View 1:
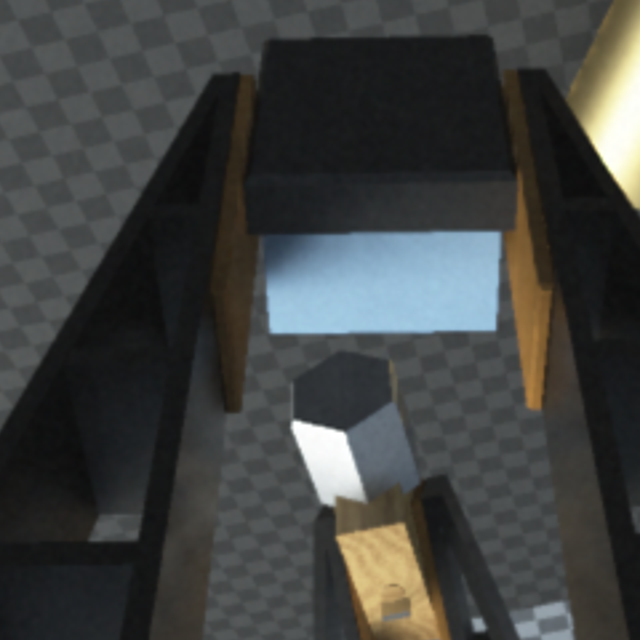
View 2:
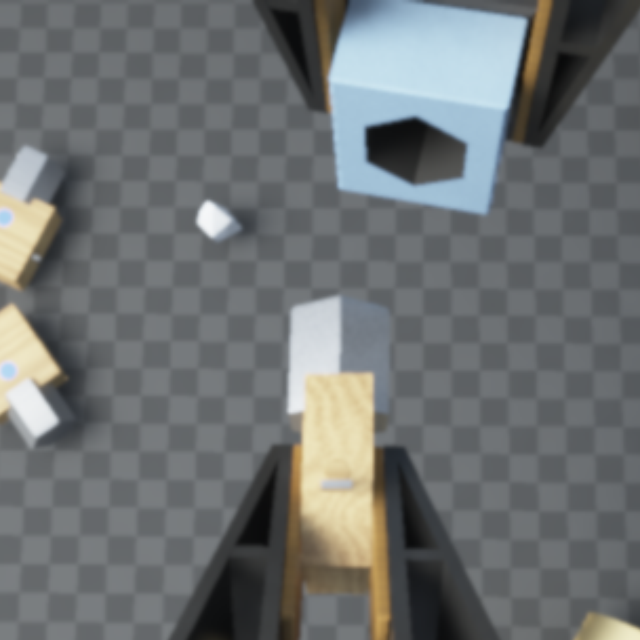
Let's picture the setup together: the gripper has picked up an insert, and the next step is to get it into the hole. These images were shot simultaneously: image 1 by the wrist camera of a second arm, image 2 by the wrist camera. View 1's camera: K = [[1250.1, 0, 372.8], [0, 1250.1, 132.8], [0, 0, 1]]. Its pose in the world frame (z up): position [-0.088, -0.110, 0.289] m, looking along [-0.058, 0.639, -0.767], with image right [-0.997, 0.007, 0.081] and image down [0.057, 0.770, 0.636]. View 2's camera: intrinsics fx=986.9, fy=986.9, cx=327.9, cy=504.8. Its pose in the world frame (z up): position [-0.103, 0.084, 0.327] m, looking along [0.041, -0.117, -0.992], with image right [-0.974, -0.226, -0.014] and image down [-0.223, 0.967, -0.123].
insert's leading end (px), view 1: (341, 390)
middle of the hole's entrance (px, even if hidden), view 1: (381, 256)
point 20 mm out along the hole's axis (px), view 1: (383, 370)
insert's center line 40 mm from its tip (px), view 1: (400, 560)
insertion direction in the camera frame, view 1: [-0.02, -0.84, -0.54]
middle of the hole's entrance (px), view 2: (414, 153)
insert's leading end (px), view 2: (340, 318)
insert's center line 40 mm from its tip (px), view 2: (336, 562)
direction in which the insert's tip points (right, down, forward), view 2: [0.02, -0.97, 0.23]
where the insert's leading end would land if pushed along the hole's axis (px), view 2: (378, 164)
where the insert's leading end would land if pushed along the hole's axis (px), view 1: (335, 233)

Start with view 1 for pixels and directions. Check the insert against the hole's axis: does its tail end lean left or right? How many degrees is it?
right, 12°

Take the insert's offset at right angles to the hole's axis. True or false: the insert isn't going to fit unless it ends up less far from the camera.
True

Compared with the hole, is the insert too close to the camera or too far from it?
Too far

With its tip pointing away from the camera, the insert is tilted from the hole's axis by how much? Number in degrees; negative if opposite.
-1

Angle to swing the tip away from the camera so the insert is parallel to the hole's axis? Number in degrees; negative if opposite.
1

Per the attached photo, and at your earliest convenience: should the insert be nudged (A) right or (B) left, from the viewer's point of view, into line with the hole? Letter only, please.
A

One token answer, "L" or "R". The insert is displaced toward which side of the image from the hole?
L

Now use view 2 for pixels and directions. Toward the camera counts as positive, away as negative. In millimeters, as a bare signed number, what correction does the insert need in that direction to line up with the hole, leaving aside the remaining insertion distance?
6

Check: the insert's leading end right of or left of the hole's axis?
left

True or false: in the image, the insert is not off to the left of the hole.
False
